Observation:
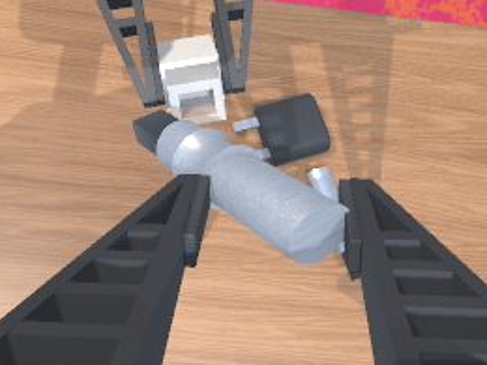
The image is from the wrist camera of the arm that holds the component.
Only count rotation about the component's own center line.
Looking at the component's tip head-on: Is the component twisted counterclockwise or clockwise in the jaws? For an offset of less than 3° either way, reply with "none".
clockwise
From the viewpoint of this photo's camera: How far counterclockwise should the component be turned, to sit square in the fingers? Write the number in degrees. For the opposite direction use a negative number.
-11
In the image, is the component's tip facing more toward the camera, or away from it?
away
